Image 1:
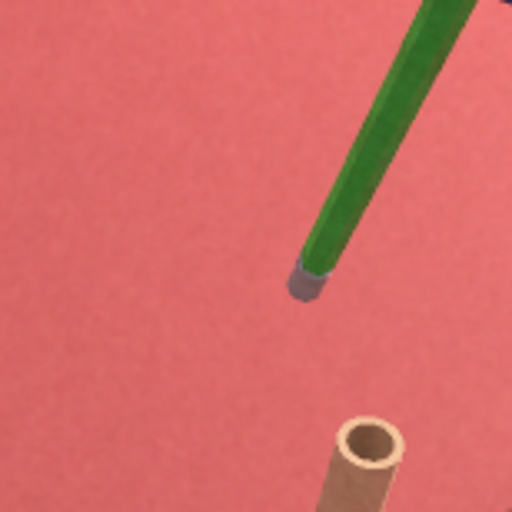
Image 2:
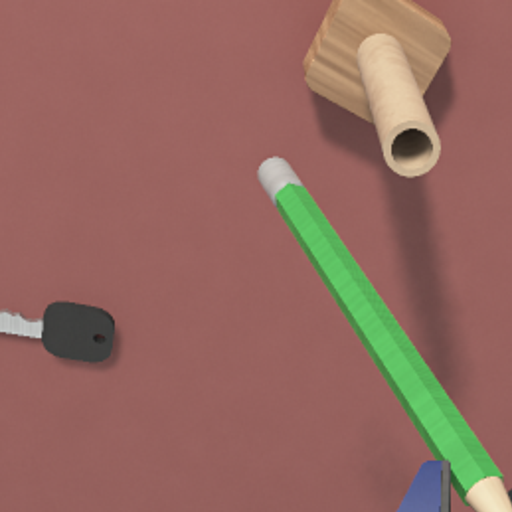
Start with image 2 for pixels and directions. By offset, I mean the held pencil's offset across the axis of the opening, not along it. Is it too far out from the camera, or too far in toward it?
Too far in toward the camera, 7.4 mm.

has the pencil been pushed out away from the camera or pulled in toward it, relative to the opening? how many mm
pulled in toward the camera, 7.4 mm

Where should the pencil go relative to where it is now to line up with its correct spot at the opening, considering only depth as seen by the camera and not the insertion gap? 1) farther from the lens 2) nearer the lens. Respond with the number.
1

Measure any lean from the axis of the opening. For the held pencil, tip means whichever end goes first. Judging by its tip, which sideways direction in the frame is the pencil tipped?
Left

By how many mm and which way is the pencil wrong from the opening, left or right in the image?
31.4 mm left

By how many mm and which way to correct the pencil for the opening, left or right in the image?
31.4 mm right

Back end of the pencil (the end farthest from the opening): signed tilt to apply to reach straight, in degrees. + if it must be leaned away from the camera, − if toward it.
-7°

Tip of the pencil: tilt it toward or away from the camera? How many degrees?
Away, 7°

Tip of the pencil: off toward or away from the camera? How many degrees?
Toward, 7°
